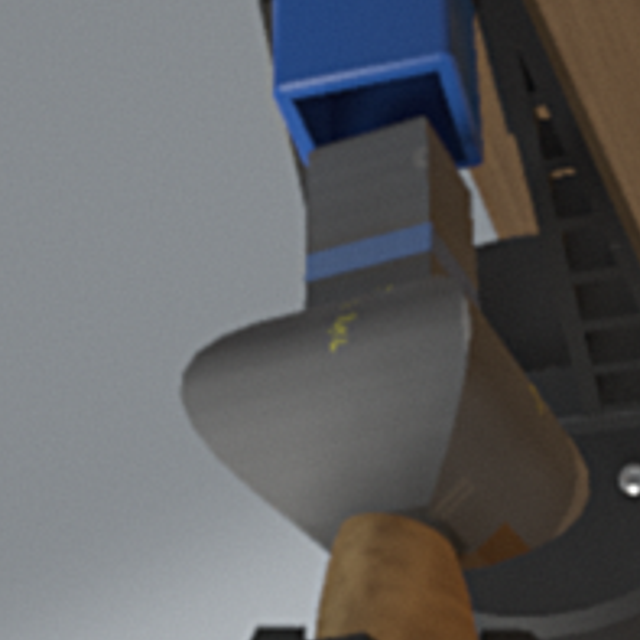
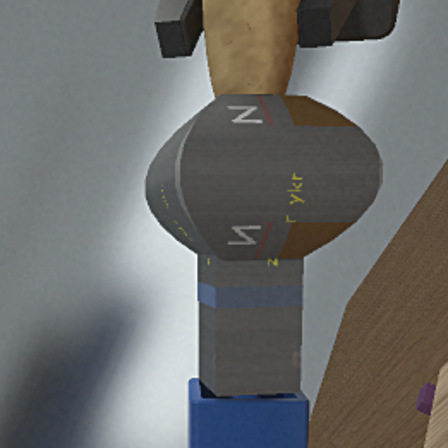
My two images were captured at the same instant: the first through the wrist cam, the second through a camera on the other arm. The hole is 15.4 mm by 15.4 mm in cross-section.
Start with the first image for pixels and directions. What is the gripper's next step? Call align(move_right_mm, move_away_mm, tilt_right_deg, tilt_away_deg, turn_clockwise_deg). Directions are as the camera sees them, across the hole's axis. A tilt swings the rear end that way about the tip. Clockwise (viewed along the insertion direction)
align(-0.8, -4.8, 1, 1, 10)
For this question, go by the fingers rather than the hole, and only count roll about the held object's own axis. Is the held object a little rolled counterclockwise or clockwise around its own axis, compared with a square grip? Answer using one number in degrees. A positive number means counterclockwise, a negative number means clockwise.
28
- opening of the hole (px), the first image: [381, 130]
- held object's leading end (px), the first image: [390, 168]
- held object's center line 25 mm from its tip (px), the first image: [394, 370]
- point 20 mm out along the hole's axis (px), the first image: [386, 291]
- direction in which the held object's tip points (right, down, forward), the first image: [0.02, -0.87, 0.49]
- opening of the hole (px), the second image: [245, 388]
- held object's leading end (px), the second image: [247, 386]
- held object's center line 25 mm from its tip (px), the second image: [248, 230]
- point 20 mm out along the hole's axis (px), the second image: [247, 269]
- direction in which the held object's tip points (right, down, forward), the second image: [0.01, 0.98, 0.20]
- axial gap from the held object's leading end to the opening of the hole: 1 mm
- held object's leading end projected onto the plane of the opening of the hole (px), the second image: [246, 394]
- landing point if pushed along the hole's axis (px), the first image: [390, 158]
